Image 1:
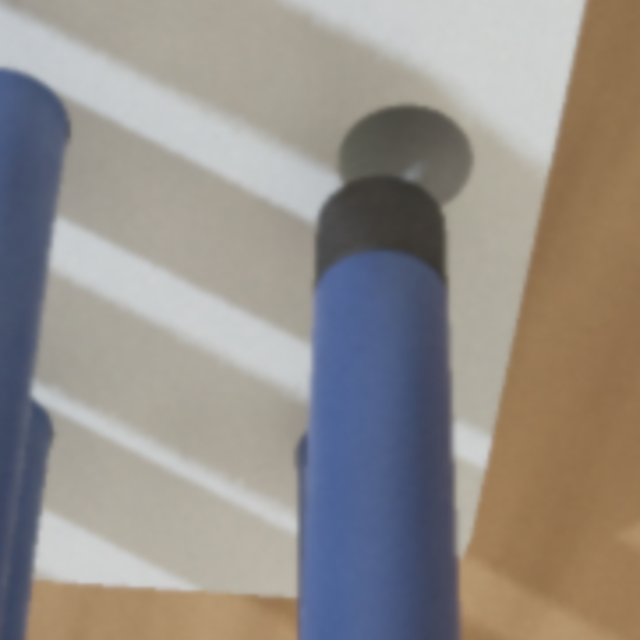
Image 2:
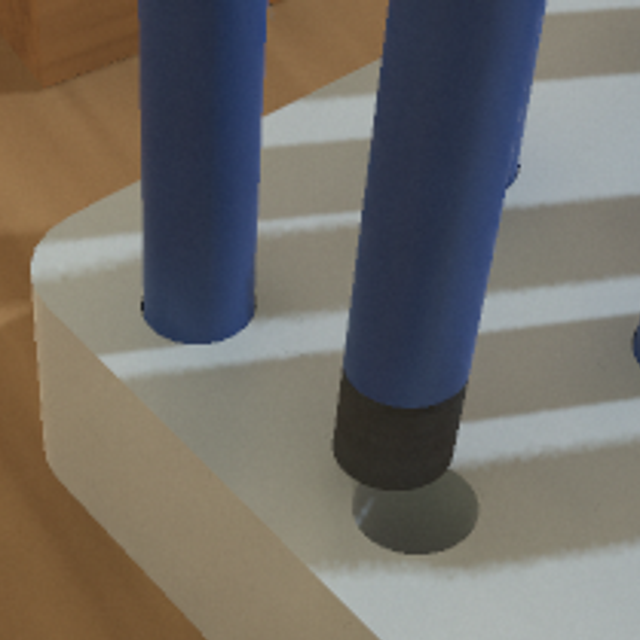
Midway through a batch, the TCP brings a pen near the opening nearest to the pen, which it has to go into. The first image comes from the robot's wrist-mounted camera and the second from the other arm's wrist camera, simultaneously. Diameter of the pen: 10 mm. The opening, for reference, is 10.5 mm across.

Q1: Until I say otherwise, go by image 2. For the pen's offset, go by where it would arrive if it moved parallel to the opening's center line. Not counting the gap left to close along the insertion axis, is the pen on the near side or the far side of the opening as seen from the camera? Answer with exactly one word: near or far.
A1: far
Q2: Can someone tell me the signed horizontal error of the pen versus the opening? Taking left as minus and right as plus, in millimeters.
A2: -2 mm
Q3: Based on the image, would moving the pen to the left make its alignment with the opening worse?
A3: Yes
